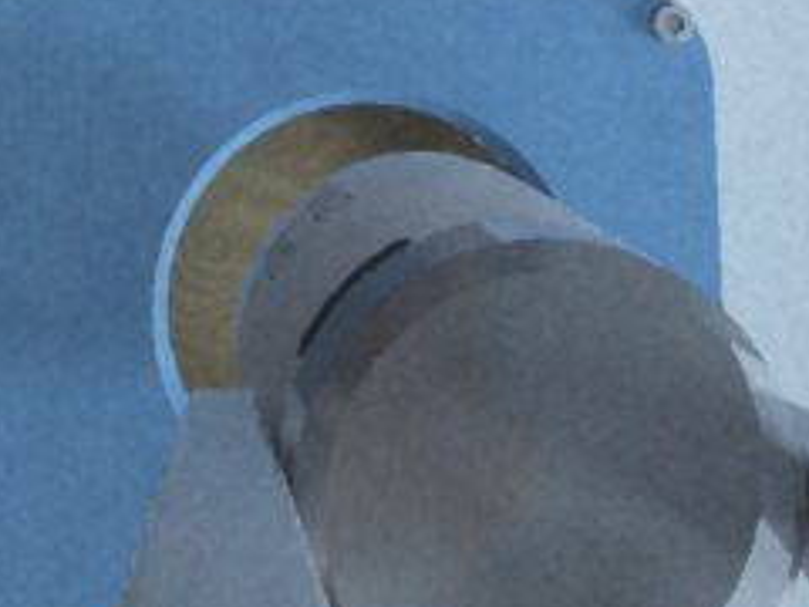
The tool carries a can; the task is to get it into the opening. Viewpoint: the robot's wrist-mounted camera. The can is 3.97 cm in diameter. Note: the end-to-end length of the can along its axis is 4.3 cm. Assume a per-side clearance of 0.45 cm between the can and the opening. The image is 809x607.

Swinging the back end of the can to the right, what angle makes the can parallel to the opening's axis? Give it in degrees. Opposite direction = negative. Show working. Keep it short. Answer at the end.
Leading end at (416, 336)
30 mm back along its center line: (505, 445)
If it were straight, that would be at (499, 430)
The difference has a component of 5.4 px to the right
At about 11.79 px/mm, that's 5.4 / 11.79 = 0.5 mm
Its back end leans asin(0.5 / 30) = 1° that way, so its leading end points to the left
=> -1

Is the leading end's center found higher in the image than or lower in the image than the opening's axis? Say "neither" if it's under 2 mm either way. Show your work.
Leading end at (416, 336), opening at (371, 311)
Gap along the axis ≈ 16.6 mm
Pushed straight in, it lands at (384, 299)
Its miss has a component of 12.0 px toward the top of the picture
Scale that way ≈ 8.65 px/mm
Offset = 12.0 / 8.65 = 1.4 mm
=> neither

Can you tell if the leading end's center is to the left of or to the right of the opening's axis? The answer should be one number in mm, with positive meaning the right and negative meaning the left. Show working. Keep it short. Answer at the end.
Leading end at (416, 336), opening at (371, 311)
Gap along the axis ≈ 16.6 mm
Pushed straight in, it lands at (384, 299)
Its miss has a component of 13.3 px to the right
Scale that way ≈ 8.37 px/mm
Offset = 13.3 / 8.37 = 1.6 mm
=> 1.6

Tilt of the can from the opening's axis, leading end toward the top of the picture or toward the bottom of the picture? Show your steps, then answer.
Leading end at (416, 336)
30 mm back along its center line: (505, 445)
If it were straight, that would be at (499, 430)
The difference has a component of 14.9 px toward the bottom of the picture
At about 12.32 px/mm, that's 14.9 / 12.32 = 1.2 mm
Its back end leans asin(1.2 / 30) = 2° that way, so its leading end points toward the top of the picture
=> Up

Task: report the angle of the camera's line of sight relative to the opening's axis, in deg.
17°

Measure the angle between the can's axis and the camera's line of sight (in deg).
21°

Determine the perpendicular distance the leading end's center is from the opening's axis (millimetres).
2.1 mm
